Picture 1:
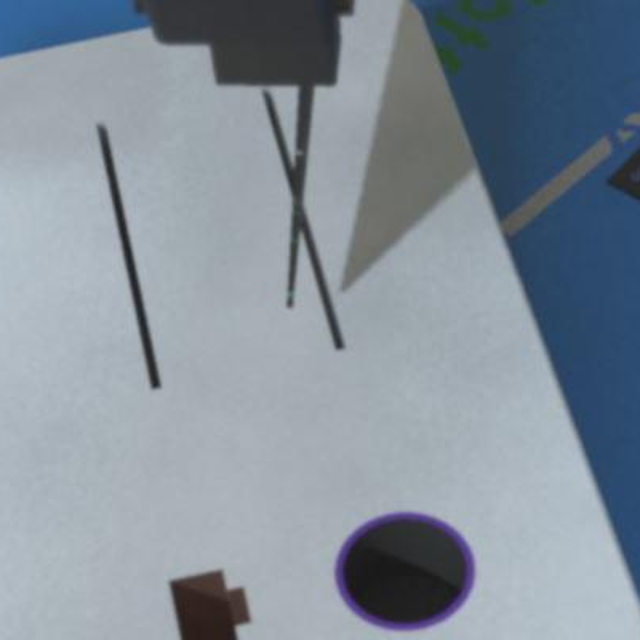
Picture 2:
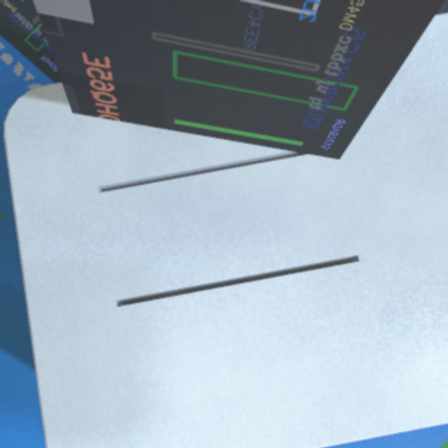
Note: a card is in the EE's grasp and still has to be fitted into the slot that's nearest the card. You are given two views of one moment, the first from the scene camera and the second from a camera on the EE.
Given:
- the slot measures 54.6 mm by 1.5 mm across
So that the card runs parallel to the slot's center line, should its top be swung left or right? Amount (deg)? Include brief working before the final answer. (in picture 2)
Bottom at (210, 135)
30 mm back along its center line: (225, 28)
If it were straight, that would be at (189, 45)
The difference has a component of 38.9 px right
At about 6.95 px/mm, that's 38.9 / 6.95 = 5.6 mm
Its top leans asin(5.6 / 30) = 11° that way, so its bottom points left
=> left, 11°
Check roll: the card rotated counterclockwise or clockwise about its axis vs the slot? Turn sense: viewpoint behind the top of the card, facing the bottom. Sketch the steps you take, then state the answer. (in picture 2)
Across its bottom, its midline runs from (80, 113) to (333, 157)
Matched to the slot, that would run from (79, 148) to (330, 124)
So it's rolled about 17° clockwise
=> clockwise
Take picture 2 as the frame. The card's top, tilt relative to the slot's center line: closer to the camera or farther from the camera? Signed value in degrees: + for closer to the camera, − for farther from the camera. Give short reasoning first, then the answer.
Bottom at (210, 135)
30 mm back along its center line: (225, 28)
If it were straight, that would be at (189, 45)
The difference has a component of 11.9 px farther from the camera
At about 6.49 px/mm, that's 11.9 / 6.49 = 1.8 mm
Its top leans asin(1.8 / 30) = 3° that way, so its bottom points closer to the camera
=> -3
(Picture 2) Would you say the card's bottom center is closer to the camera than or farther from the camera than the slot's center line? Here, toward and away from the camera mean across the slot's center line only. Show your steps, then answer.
Picture 2: bottom at (210, 135), slot at (217, 167)
Picture 1: bottom at (305, 145), slot at (301, 211)
Let g be the gap along the axis, d the offset away from picture 2's camera, and s the offset to the right in picture 2
s ≈ 0.3 mm
In picture 2 it looks 6.4 mm out along the axis: 0.37 g + 0.93 d = 6.4
In picture 1 it looks 9.1 mm out along the axis: 0.68 g + 0.13 d - 0.72 s = 9.1
Solving: g = 13.4 mm, d = 1.5 mm
=> farther
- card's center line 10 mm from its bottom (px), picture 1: (308, 103)
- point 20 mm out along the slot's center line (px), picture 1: (290, 112)
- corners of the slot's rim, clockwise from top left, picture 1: (261, 91), (271, 89), (345, 344), (334, 346)
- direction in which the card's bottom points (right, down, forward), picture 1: [-0.01, 0.43, 0.90]
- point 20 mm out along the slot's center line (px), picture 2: (207, 128)
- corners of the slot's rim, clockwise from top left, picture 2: (101, 185), (330, 143), (331, 150), (102, 192)
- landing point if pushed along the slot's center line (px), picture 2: (216, 161)
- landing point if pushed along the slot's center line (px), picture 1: (312, 210)
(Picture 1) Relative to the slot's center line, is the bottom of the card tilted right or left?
left
